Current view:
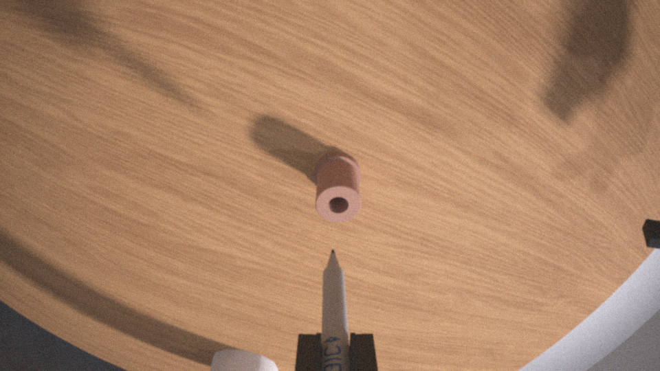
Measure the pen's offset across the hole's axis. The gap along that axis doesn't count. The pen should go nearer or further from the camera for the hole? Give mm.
Nearer, 8.1 mm.
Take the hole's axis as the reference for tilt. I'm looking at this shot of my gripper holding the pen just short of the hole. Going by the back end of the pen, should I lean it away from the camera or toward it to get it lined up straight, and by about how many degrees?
Away from the camera, 12°
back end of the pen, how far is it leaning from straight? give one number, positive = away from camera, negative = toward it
-12°
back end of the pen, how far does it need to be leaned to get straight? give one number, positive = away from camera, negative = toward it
+12°
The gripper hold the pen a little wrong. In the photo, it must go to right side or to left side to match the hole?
Right side
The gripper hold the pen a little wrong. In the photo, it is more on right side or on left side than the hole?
Left side
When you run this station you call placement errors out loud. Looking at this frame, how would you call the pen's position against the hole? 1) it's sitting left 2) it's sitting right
1
